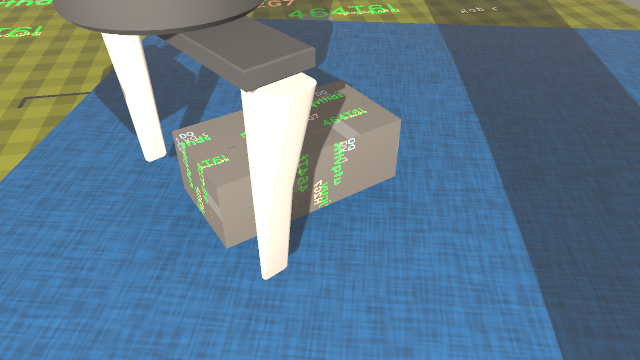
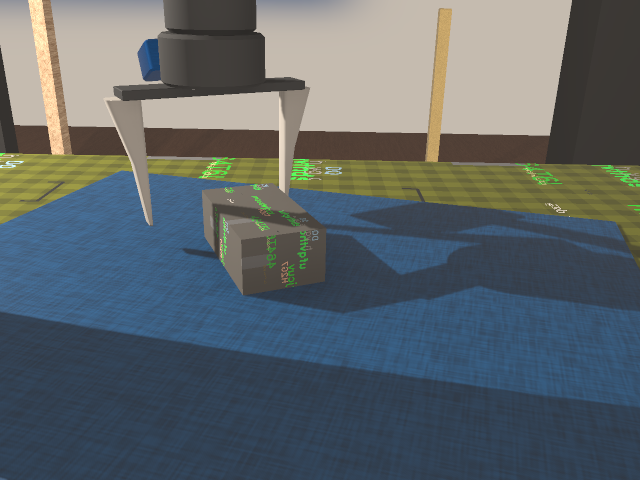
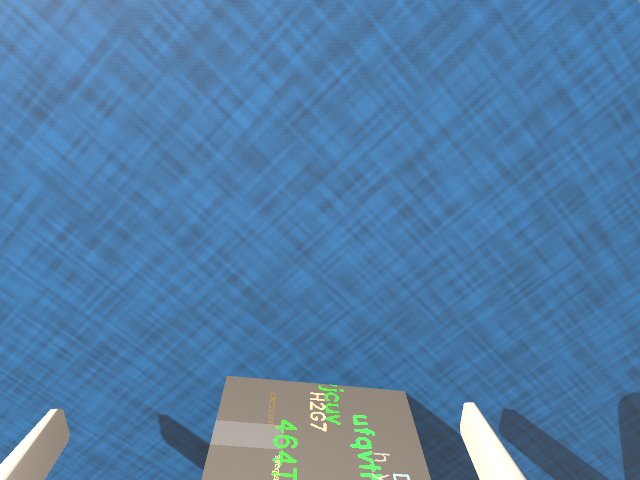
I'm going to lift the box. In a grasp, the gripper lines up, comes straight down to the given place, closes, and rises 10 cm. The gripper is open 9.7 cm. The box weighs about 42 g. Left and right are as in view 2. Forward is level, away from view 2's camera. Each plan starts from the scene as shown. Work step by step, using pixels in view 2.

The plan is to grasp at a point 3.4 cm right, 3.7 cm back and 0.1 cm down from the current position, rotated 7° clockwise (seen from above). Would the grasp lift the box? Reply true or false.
Open fingertips: (188, 243) and (331, 224)
Their height above the table: 1.5 cm
Way in: clear.
The fingers overlap it by 1.9 cm from their tips.
Width at the pads: 5.0 cm
Once gripped, the pads press on it head-on.
Weight: about 42 g
Center of mass: (259, 232), 0.2 cm horizontally from the middle of where it's gripped
The pads can hold that.
Answer: true

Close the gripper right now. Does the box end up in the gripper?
Open fingertips: (151, 223) and (281, 202)
Their height above the table: 1.6 cm
Way in: clear.
The fingers overlap it by 1.8 cm from their tips.
They meet a corner or a slope.
That's too steep for friction to hold.
Answer: No.
